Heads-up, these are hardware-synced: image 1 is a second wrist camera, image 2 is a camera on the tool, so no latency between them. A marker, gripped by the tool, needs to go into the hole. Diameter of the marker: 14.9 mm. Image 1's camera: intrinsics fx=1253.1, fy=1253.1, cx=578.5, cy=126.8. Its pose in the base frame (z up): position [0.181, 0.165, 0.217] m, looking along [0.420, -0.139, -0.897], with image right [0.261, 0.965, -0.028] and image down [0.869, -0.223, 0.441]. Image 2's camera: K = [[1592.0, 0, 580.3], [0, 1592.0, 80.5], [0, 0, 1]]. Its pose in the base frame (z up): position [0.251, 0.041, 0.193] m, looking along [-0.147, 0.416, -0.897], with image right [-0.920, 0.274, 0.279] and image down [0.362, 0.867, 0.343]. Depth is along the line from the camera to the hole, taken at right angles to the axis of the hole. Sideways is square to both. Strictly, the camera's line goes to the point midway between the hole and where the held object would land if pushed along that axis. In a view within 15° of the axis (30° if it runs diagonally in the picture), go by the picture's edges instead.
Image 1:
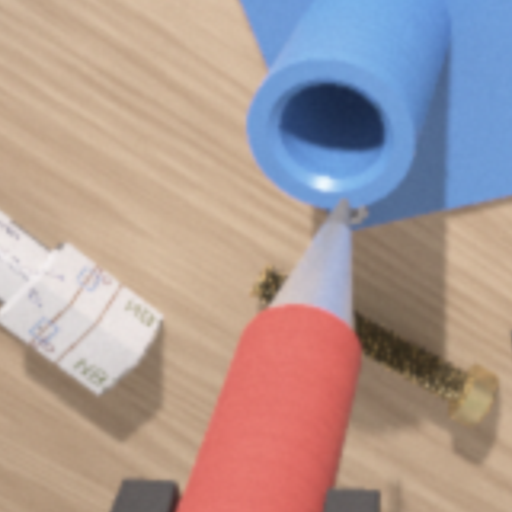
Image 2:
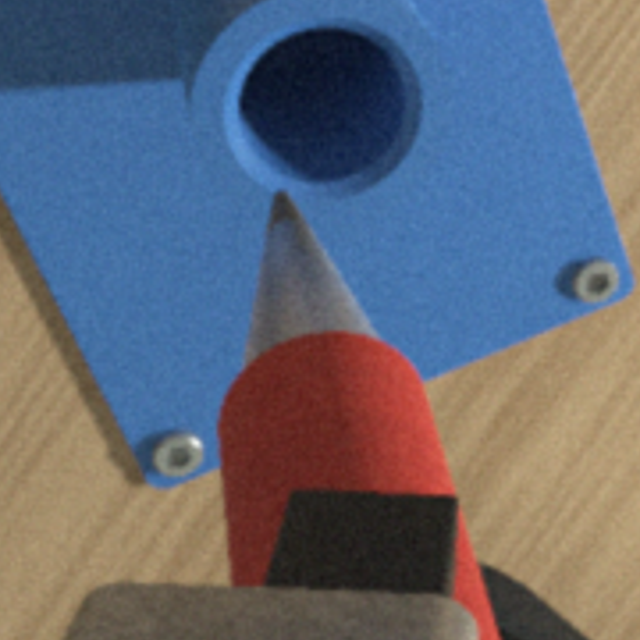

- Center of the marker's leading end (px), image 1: [344, 202]
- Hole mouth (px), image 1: [330, 136]
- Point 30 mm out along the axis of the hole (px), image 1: [283, 239]
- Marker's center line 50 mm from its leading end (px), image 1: [276, 436]
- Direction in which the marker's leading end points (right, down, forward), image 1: [-0.02, -0.47, 0.88]
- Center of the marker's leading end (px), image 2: [281, 197]
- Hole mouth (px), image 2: [325, 111]
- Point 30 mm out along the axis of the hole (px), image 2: [375, 246]
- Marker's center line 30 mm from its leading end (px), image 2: [315, 378]
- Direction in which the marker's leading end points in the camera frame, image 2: [-0.25, -0.39, 0.89]
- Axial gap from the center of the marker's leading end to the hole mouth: 10 mm
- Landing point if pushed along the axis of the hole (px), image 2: [269, 153]
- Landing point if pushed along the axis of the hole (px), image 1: [357, 169]

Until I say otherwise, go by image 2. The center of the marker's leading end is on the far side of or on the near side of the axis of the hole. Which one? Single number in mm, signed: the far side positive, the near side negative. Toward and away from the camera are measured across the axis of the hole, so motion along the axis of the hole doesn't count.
3

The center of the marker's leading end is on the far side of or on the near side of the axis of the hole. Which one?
Far side

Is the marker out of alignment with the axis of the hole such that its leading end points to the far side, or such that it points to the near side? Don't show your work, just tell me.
Near side

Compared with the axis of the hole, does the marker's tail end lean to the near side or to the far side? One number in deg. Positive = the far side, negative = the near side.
2

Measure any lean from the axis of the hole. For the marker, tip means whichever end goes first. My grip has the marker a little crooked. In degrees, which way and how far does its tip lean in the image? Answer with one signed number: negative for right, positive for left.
-2°

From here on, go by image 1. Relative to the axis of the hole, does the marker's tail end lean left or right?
Right
